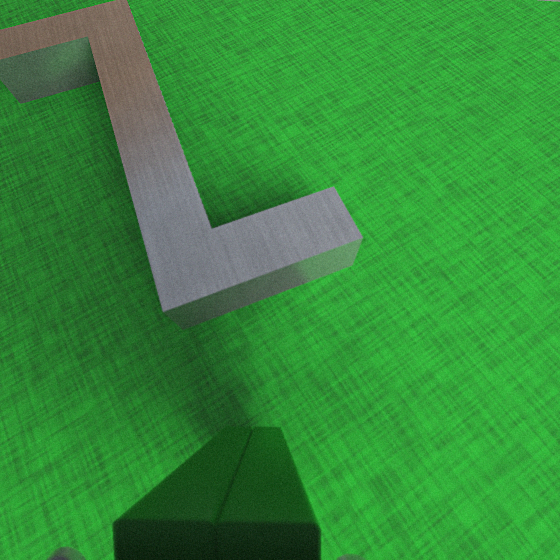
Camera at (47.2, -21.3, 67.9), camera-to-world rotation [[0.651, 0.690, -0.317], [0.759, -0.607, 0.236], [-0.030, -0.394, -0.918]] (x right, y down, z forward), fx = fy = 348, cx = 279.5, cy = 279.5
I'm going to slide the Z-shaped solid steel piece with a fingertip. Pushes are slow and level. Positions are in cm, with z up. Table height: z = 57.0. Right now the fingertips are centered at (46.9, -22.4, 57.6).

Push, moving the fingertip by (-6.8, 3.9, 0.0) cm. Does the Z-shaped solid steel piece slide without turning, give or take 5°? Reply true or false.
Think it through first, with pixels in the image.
The push goes from (253, 450) to (218, 210).
In the image, it goes mostly up.
The center of mass is at (149, 138). Projected to the push's height, it's at (153, 145).
The push's line passes right of the center of mass.
Pushing up, right of the center of mass, turns it counterclockwise.
Answer: false
